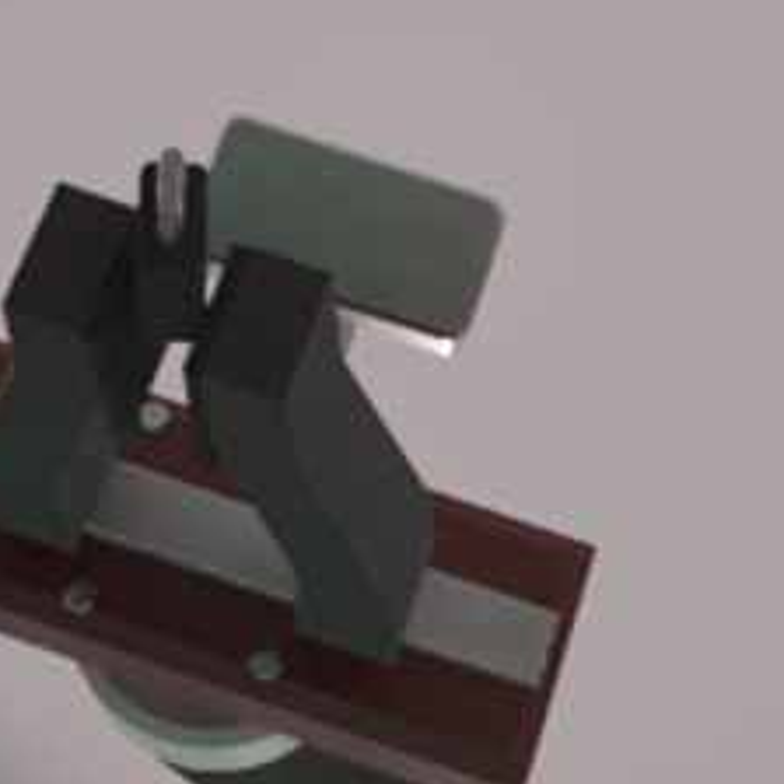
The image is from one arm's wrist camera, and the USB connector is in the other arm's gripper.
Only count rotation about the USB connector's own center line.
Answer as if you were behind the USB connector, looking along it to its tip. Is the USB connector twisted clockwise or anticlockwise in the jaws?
clockwise

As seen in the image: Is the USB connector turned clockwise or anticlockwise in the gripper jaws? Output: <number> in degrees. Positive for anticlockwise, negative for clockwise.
18.9
